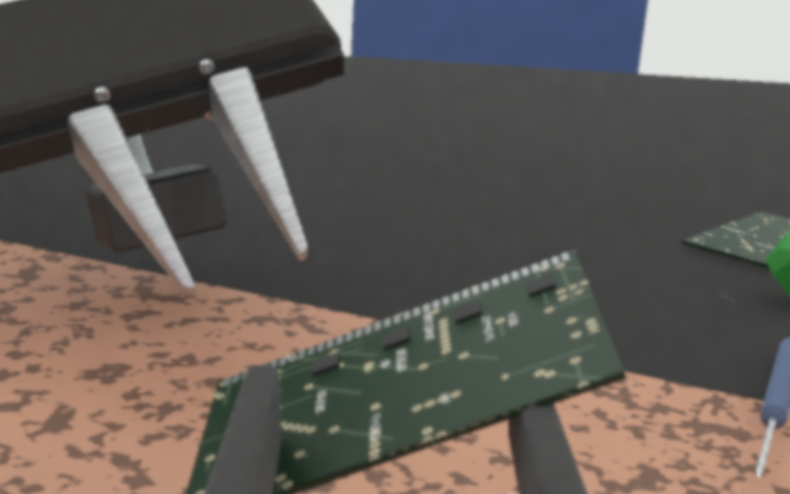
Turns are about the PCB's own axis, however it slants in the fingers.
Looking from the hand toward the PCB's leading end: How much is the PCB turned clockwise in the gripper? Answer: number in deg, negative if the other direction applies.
-21
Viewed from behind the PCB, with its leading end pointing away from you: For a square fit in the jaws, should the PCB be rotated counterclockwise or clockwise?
Clockwise
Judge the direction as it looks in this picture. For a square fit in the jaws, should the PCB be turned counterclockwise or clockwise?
Clockwise
